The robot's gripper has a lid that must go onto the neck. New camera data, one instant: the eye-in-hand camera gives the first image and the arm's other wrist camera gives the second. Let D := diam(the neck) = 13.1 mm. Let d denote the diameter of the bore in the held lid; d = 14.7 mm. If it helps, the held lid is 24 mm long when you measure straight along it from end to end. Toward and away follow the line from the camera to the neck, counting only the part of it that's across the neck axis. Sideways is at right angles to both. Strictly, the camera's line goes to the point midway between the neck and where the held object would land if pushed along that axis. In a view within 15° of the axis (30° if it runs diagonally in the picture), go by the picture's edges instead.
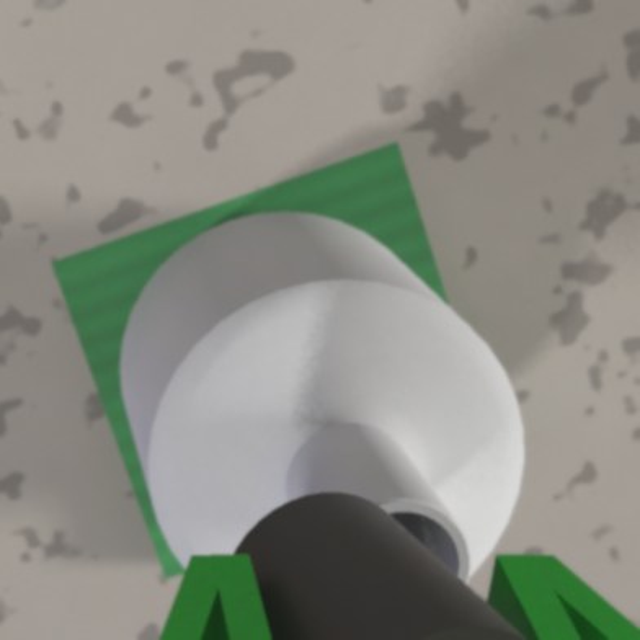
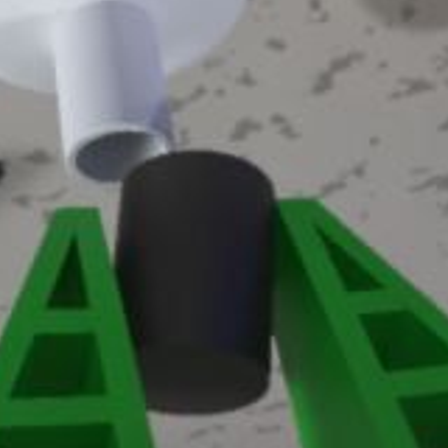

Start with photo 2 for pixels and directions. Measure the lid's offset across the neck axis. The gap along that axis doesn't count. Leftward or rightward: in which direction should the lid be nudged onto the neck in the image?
Leftward
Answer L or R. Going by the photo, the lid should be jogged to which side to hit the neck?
L
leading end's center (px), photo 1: [317, 587]
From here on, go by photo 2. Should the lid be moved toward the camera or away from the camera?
toward the camera
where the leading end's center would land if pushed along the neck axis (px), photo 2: [191, 158]
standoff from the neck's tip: 5.0 mm
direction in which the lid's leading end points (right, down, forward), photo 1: [-0.20, -0.18, 0.96]
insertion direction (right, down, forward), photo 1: [-0.01, -0.18, 0.98]
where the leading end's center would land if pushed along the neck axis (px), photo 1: [305, 562]
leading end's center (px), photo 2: [197, 193]
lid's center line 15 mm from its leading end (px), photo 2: [190, 307]
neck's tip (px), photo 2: [120, 157]
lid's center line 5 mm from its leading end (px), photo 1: [341, 615]
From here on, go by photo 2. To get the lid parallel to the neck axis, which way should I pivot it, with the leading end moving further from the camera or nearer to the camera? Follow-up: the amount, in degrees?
3 degrees nearer
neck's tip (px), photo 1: [400, 567]
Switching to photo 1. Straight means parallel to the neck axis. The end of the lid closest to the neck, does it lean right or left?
It leans left.
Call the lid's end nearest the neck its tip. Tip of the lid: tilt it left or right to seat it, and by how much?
Right by 10°
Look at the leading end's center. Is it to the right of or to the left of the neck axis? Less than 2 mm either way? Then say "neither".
left
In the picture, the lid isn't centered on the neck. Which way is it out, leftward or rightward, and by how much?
Leftward, 7.3 mm
